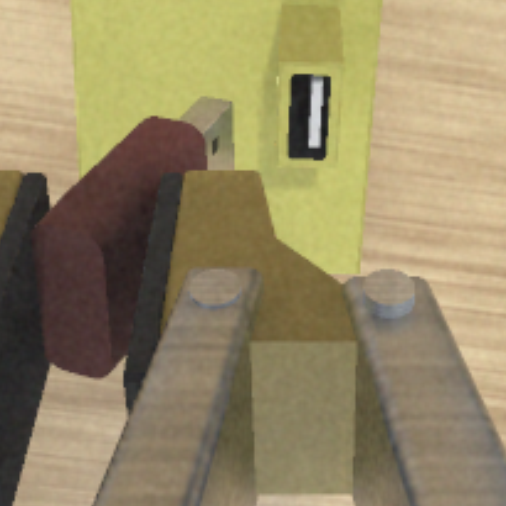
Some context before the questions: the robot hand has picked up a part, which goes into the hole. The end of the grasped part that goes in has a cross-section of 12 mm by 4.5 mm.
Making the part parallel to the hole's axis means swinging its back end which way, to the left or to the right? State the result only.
Right

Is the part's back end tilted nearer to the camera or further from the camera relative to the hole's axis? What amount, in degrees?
0.9° nearer

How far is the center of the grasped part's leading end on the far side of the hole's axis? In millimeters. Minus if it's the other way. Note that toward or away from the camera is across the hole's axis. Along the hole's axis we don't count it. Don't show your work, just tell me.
2.4
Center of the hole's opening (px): (308, 117)
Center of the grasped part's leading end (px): (218, 139)
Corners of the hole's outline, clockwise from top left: (290, 73), (331, 75), (326, 160), (286, 158)
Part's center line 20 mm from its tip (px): (144, 221)
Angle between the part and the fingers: 20.9°
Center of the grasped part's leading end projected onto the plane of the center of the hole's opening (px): (219, 129)
